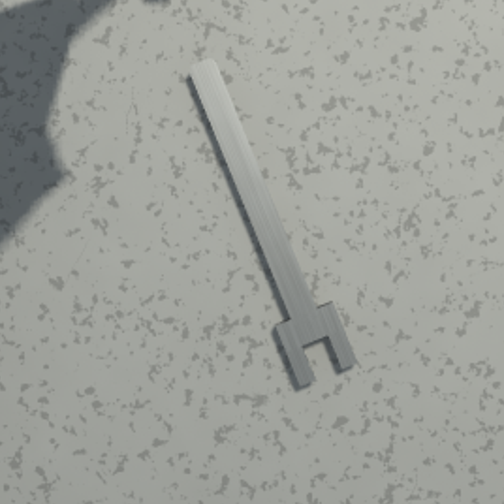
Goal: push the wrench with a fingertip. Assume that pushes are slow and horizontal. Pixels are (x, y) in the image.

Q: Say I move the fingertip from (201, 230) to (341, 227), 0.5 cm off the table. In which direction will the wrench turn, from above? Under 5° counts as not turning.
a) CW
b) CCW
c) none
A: a
